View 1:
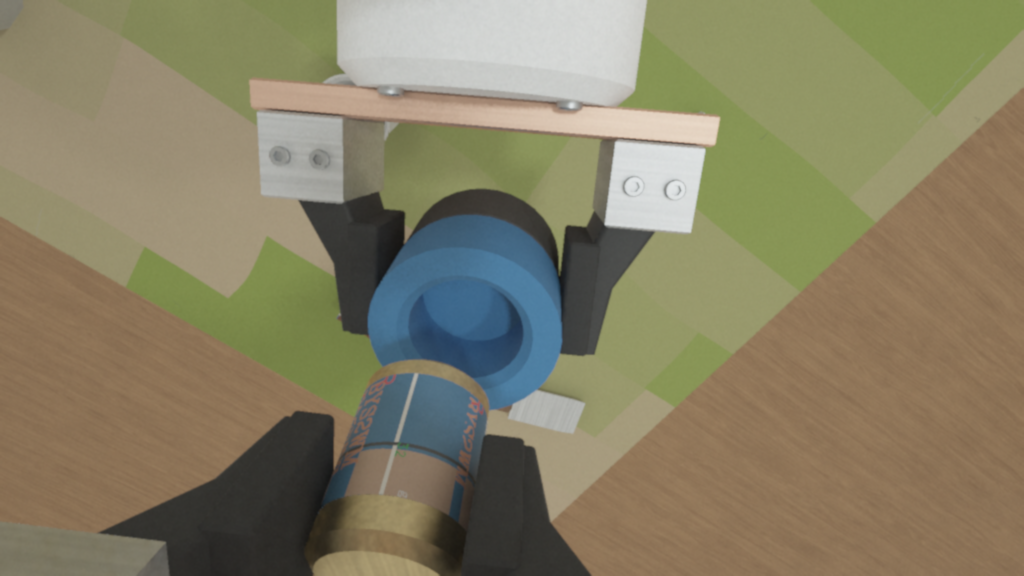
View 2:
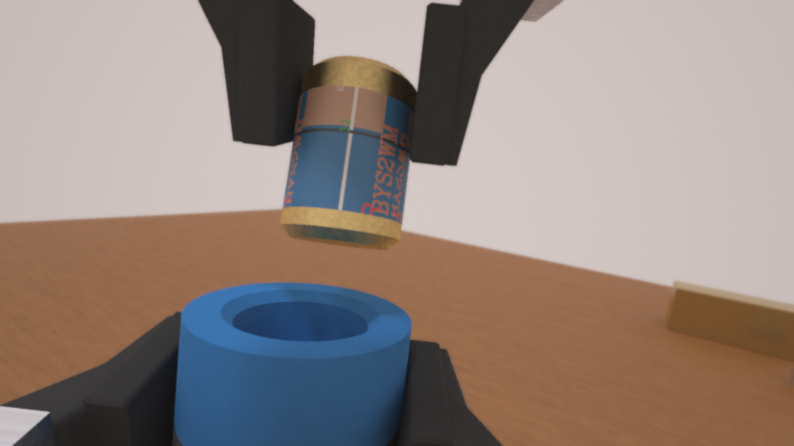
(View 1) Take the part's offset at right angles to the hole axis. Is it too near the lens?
No
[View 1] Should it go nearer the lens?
Yes
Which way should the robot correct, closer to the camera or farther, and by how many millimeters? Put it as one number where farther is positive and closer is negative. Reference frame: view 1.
-6.2 mm
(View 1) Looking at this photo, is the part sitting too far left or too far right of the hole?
It's sitting too far left.
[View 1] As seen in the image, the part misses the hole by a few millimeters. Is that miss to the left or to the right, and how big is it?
To the left, 3.4 mm
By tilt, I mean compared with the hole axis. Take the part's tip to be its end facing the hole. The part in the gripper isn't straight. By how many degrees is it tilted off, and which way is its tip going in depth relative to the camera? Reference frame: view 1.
11°, tip toward the camera
